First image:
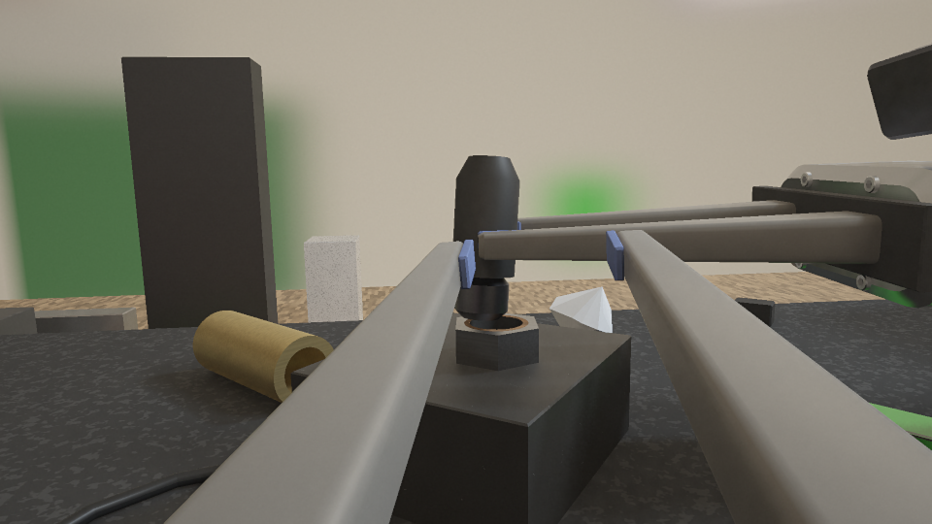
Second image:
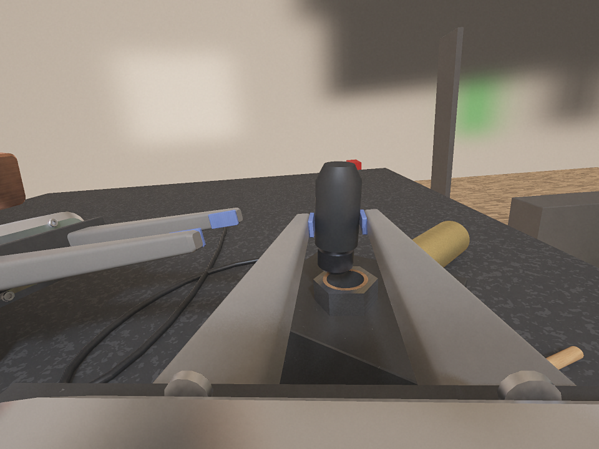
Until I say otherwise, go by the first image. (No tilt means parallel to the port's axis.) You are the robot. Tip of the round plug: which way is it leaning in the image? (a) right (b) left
b

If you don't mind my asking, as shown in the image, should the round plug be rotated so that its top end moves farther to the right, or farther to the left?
Its top end should move 4° farther to the left.

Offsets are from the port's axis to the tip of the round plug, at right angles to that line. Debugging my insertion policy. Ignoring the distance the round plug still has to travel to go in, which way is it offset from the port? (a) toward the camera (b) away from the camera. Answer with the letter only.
a

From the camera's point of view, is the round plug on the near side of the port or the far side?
The near side.

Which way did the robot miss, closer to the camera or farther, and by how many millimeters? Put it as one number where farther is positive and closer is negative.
-5 mm

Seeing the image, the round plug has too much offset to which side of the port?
The left

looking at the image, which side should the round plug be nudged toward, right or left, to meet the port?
right

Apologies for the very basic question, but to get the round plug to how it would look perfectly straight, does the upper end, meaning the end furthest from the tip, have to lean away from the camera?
No
